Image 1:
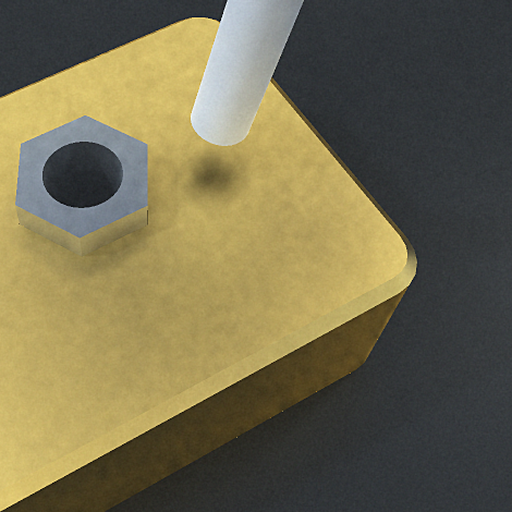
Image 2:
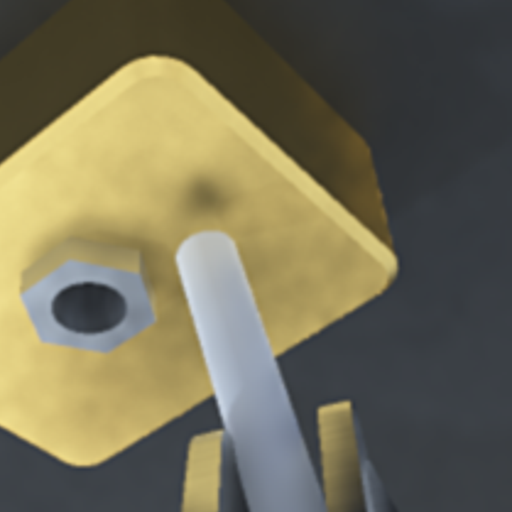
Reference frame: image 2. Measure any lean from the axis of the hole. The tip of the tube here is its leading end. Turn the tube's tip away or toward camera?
toward

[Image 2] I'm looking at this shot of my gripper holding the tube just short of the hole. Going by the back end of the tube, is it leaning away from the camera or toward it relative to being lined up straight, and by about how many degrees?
Toward the camera, 3°

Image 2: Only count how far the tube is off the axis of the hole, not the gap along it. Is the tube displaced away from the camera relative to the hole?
No

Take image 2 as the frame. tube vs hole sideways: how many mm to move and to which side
17.6 mm, left

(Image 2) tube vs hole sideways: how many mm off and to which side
17.6 mm, right

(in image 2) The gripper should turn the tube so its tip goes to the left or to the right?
So the tip goes to the right.
